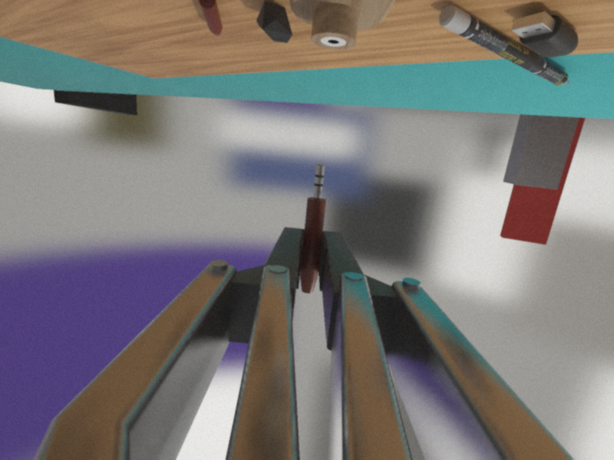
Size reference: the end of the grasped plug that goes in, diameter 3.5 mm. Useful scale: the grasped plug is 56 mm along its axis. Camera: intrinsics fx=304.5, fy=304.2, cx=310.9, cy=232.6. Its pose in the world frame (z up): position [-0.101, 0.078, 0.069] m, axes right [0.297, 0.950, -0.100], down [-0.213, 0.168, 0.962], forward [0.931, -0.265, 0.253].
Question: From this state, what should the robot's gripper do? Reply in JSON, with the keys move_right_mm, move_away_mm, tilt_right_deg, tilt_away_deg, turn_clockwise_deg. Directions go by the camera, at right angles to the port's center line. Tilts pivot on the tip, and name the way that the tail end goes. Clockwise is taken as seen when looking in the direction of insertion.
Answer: {"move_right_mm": 0.0, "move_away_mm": 0.0, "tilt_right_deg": 0, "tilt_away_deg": 0, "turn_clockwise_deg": 0}

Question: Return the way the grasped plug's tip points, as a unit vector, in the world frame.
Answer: [0.00, 0.00, -1.00]

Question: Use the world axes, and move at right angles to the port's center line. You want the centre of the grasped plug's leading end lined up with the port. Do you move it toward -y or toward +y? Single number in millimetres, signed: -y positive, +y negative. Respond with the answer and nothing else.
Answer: 0.0

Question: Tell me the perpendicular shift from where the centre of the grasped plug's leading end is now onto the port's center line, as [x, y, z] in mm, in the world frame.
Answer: [0.0, 0.0, 0.0]

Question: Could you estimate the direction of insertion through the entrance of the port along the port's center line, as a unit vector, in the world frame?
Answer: [0.00, 0.00, -1.00]

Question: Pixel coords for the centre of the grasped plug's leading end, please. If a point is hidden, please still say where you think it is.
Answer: (320, 164)

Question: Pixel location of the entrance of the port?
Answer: (333, 41)

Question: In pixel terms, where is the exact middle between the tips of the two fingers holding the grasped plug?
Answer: (311, 247)

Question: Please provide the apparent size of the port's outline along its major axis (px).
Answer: 12 px

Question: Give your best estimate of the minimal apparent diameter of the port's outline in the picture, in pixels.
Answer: 4 px

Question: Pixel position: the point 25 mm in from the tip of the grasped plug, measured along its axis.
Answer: (314, 224)

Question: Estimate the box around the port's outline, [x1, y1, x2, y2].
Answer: [327, 39, 339, 43]

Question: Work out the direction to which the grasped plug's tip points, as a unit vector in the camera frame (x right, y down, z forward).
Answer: [0.10, -0.96, -0.25]

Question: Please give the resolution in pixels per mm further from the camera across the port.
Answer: 1.0

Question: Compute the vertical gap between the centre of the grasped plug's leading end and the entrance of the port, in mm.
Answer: 43.8 mm

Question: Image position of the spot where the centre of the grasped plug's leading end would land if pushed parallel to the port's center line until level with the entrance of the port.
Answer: (333, 41)
